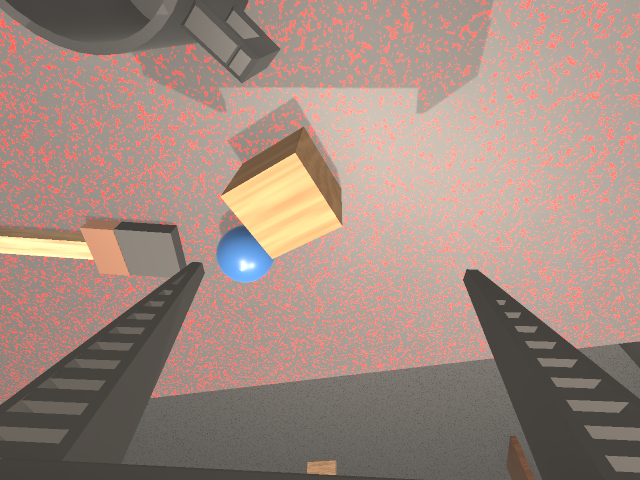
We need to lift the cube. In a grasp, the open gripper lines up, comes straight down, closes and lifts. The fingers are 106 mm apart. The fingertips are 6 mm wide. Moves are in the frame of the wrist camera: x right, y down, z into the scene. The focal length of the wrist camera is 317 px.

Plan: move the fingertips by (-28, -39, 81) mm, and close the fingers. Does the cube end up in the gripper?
Yes.

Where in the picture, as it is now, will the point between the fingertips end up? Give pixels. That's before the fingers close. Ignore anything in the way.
(285, 199)

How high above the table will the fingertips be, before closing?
27 mm
